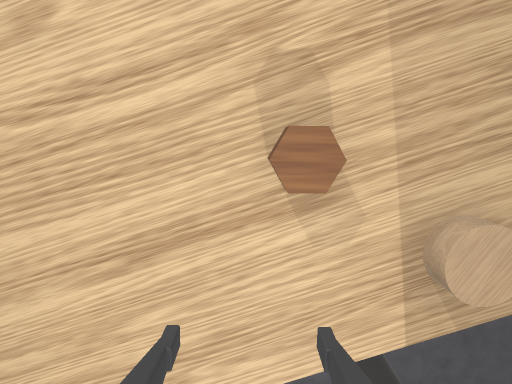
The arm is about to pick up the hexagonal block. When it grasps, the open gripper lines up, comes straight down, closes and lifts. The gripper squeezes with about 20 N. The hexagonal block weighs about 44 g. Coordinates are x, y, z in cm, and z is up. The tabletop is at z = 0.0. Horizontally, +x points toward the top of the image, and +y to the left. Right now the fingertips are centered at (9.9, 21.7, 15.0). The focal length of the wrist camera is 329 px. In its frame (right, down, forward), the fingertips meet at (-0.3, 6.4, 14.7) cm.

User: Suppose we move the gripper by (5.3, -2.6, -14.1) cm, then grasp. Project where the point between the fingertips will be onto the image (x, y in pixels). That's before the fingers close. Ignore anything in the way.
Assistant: (280, 180)

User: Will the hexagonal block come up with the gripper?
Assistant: No
